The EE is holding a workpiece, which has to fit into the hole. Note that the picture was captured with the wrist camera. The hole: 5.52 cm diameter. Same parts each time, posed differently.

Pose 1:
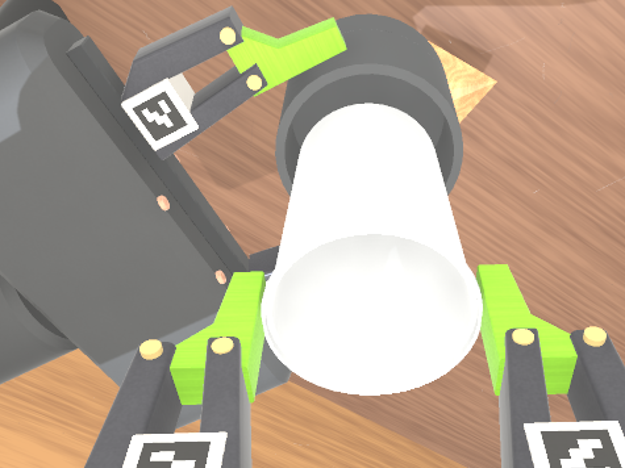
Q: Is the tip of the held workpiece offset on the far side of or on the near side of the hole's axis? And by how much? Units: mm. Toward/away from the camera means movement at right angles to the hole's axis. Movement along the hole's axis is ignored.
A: 3.5 mm to the far side
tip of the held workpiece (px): (367, 170)
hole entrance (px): (369, 158)
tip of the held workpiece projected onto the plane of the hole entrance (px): (367, 167)
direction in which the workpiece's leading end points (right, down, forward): [-0.02, -0.67, 0.75]

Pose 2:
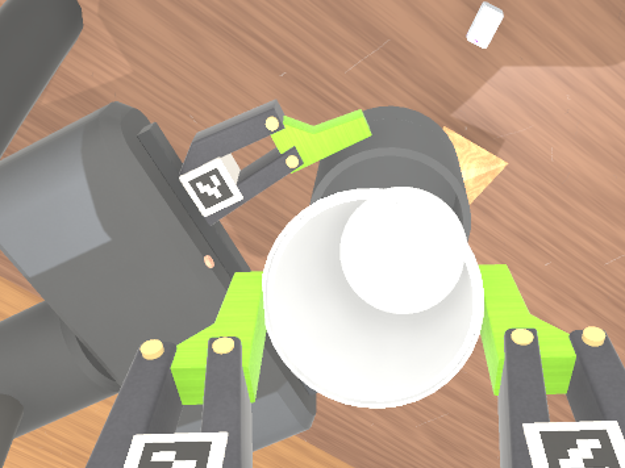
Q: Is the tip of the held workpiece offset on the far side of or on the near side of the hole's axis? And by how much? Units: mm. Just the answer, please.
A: 0.2 mm to the near side
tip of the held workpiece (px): (401, 253)
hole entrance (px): (389, 226)
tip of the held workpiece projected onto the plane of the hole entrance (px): (400, 225)
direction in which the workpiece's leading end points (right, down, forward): [0.15, -0.26, 0.96]

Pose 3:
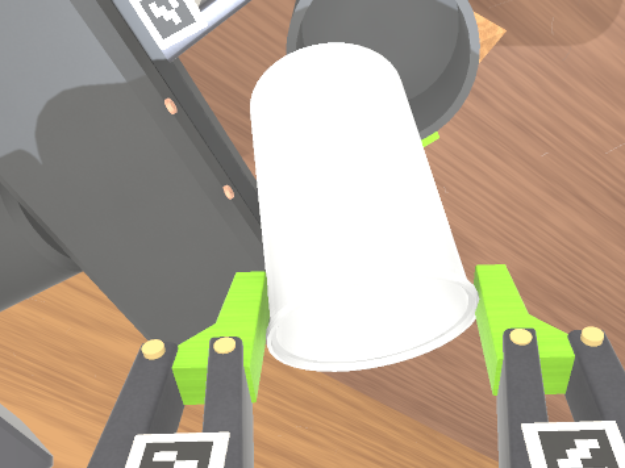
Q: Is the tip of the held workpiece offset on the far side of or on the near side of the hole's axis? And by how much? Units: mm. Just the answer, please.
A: 6.0 mm to the far side
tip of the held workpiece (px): (327, 105)
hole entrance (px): (383, 59)
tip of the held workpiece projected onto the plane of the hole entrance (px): (329, 78)
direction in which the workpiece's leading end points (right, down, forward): [-0.19, -0.89, 0.42]

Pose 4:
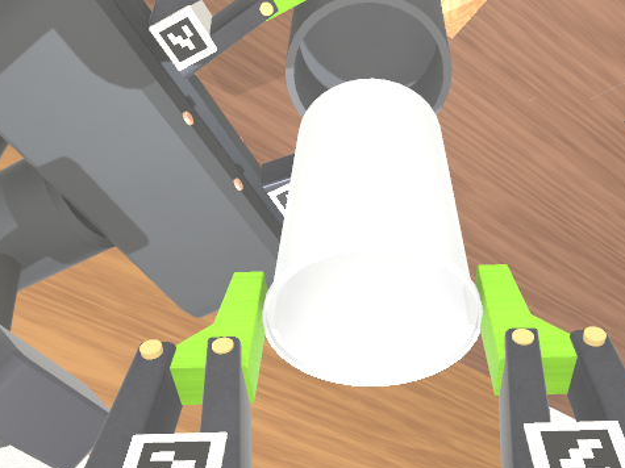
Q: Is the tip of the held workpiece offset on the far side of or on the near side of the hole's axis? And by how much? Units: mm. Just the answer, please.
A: 3.8 mm to the near side
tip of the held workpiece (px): (369, 144)
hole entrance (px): (368, 78)
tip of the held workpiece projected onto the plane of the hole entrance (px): (368, 68)
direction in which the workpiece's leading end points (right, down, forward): [-0.01, -0.77, 0.64]

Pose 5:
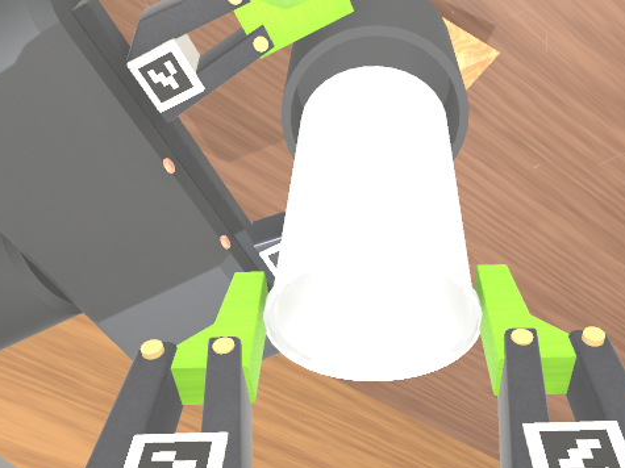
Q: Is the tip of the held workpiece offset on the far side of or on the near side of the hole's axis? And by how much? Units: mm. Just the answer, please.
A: 2.5 mm to the near side
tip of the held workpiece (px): (374, 131)
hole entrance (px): (375, 122)
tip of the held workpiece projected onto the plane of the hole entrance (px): (373, 115)
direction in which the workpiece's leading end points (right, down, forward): [0.01, -0.82, 0.58]

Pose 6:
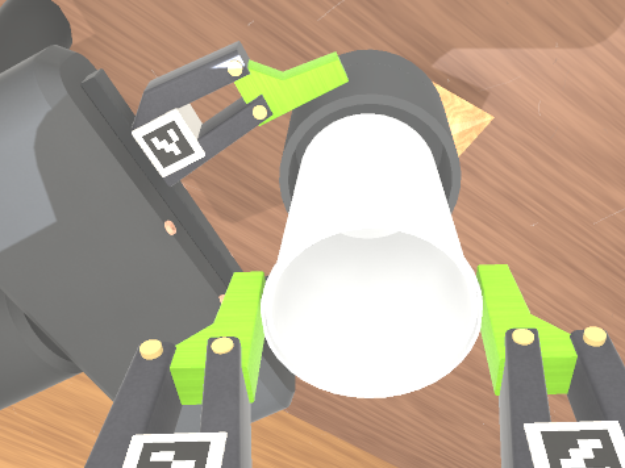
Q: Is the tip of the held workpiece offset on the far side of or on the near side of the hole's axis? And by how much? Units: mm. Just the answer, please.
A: 2.6 mm to the near side
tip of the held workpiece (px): (368, 180)
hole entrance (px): (370, 184)
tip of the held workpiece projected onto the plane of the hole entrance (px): (367, 177)
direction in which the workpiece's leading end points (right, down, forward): [-0.02, -0.62, 0.78]
